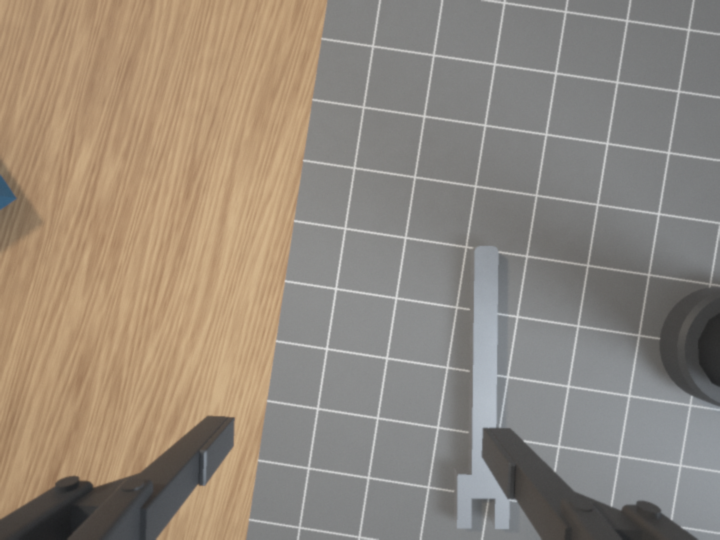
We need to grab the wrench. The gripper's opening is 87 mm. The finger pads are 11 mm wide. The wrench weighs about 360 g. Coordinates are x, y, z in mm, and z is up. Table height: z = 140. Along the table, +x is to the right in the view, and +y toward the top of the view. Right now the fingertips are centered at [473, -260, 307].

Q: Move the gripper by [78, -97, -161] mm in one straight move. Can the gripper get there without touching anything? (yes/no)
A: yes

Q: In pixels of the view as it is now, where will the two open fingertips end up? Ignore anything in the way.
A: [406, 466] and [519, 471]
